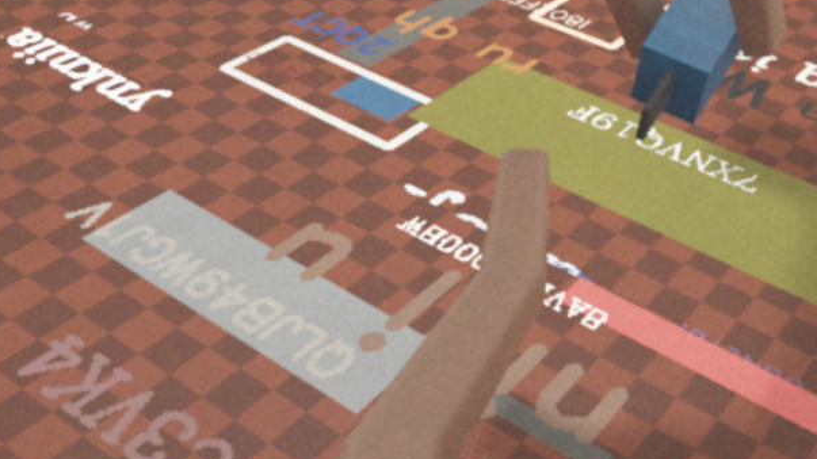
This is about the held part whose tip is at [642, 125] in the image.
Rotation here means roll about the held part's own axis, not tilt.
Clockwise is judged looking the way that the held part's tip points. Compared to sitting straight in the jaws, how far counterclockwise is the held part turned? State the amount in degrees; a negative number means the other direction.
28

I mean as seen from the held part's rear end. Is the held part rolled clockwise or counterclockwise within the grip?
counterclockwise

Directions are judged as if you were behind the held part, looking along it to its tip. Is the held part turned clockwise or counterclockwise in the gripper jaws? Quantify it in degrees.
counterclockwise, 28°

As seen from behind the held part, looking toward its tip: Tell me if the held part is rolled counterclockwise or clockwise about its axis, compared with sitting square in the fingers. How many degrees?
counterclockwise, 28°
